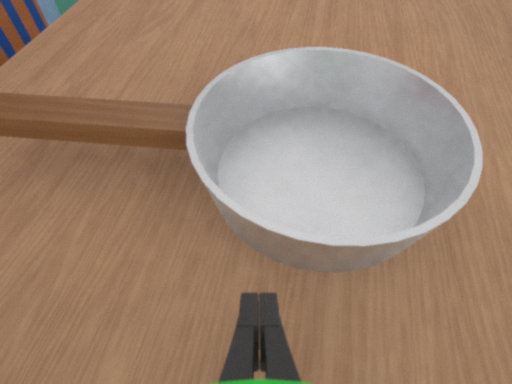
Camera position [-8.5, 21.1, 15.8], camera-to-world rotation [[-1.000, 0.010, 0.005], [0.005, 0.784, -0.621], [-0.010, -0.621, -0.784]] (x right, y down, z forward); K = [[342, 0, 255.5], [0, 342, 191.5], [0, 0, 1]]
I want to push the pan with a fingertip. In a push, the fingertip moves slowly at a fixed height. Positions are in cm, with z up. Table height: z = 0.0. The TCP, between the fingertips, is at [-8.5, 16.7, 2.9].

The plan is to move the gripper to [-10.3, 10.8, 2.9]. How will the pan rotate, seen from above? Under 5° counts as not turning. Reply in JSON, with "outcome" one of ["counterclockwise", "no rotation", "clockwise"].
{"outcome": "no rotation"}

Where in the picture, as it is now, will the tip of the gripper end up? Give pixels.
[294, 189]

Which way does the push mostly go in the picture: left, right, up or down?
up

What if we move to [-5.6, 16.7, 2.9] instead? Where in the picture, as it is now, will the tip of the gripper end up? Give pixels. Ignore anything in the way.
[183, 313]

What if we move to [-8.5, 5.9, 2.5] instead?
[257, 127]

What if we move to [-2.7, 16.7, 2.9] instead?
[104, 314]

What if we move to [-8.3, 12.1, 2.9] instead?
[253, 212]

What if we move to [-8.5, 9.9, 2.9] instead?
[257, 176]
